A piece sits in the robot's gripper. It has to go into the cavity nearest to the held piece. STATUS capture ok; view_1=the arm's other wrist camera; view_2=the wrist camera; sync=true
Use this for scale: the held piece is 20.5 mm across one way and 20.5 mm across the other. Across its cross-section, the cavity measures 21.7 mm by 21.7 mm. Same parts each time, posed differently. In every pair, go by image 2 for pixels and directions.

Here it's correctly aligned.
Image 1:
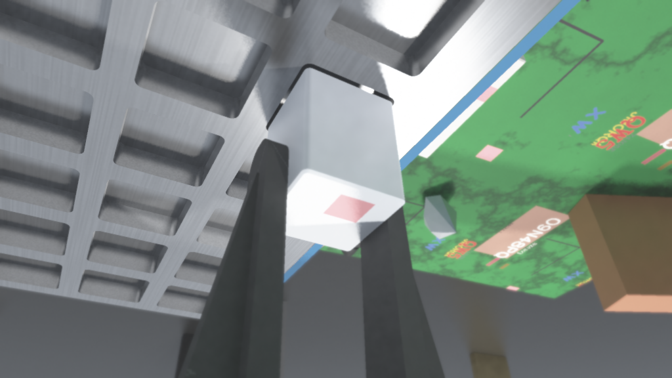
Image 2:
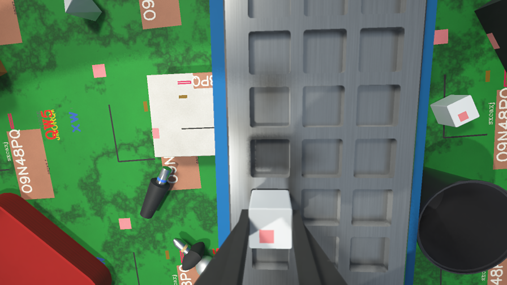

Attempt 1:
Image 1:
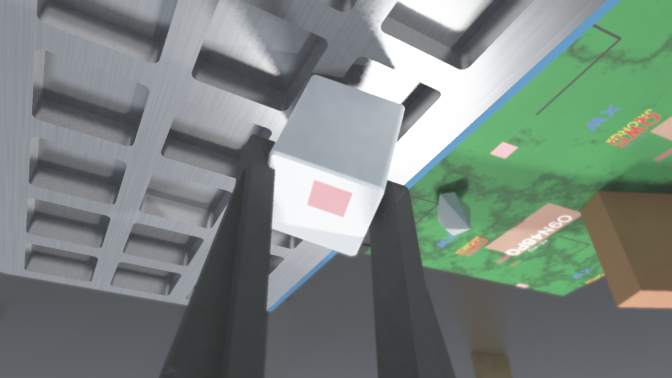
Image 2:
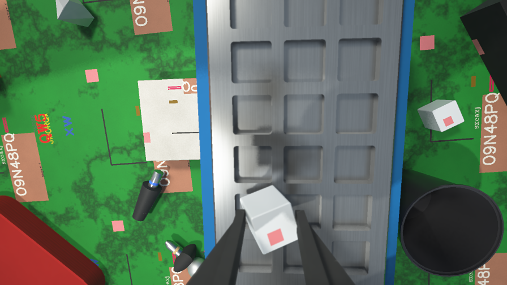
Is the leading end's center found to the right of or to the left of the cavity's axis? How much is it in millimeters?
4.3 mm right
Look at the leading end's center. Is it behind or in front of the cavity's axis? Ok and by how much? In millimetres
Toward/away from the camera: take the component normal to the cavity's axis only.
4.9 mm in front
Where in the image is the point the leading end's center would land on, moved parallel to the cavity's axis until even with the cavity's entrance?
(261,204)

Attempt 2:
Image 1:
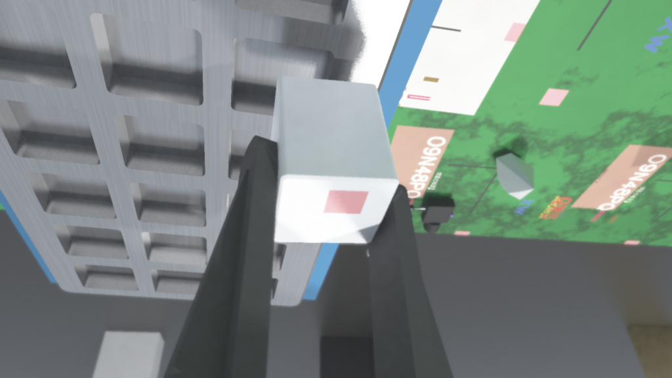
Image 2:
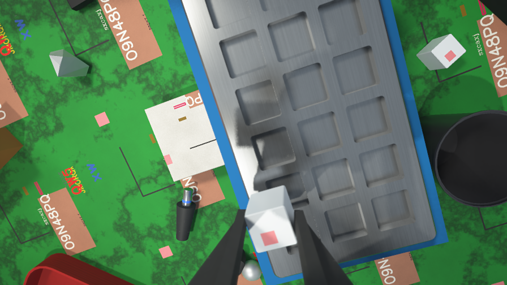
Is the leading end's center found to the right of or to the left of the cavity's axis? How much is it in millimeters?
8.9 mm left
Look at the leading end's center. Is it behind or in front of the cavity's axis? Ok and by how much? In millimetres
3.1 mm behind
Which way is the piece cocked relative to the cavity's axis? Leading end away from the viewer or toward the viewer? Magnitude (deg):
3° toward
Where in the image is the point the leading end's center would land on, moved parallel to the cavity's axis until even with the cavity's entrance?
(272,199)

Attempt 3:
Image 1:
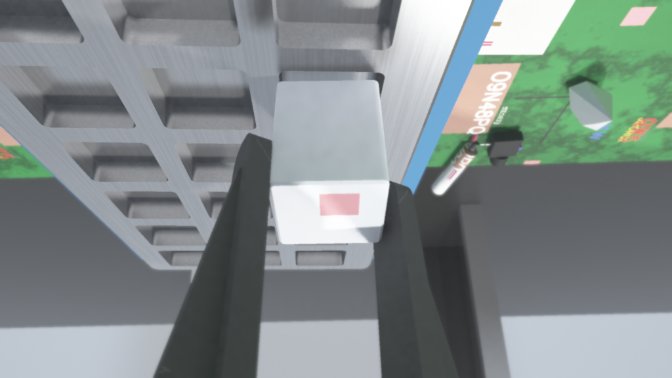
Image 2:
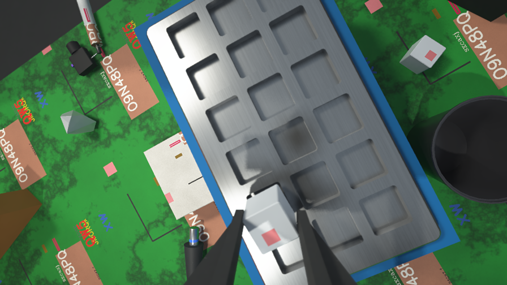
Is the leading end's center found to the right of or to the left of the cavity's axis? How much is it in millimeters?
0.5 mm right
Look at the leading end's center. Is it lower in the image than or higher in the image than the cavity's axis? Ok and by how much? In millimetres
0.1 mm higher
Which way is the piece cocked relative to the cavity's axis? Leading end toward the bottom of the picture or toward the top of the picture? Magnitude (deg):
9° up
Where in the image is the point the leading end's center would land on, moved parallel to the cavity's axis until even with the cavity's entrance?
(270,205)
